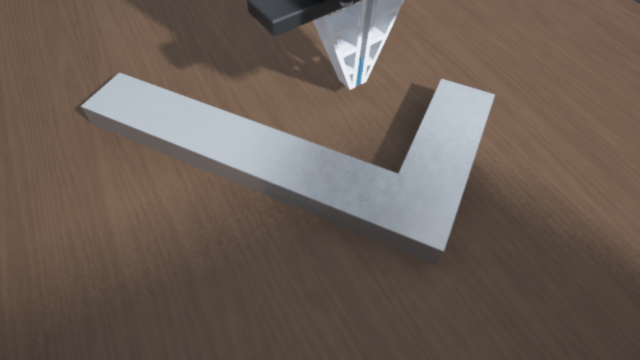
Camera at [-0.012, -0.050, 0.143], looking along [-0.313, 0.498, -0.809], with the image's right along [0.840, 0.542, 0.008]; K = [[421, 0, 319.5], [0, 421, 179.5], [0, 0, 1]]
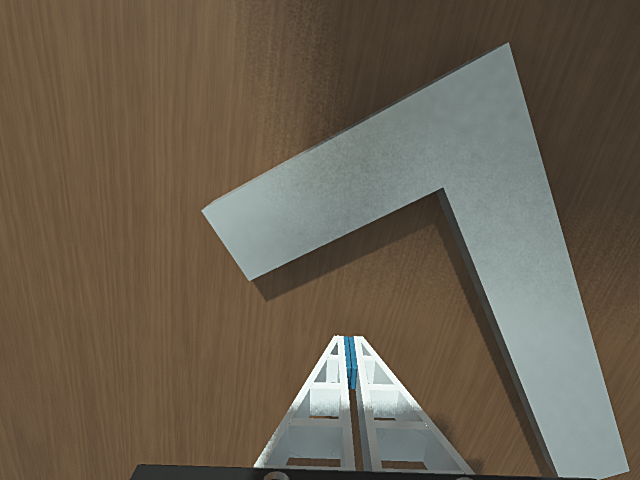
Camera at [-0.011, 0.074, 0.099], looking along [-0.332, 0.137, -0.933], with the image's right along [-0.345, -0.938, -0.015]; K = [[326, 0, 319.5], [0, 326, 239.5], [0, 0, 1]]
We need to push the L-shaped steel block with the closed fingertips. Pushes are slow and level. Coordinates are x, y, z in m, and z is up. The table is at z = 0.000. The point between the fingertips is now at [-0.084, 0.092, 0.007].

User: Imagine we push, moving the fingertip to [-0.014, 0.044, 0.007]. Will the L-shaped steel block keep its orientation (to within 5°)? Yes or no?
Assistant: No

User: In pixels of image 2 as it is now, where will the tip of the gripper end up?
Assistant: [442, 84]

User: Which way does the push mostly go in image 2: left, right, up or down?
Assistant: up

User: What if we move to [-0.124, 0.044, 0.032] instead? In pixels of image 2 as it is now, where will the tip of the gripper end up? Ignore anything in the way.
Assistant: [553, 463]

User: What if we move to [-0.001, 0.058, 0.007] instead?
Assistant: [375, 51]
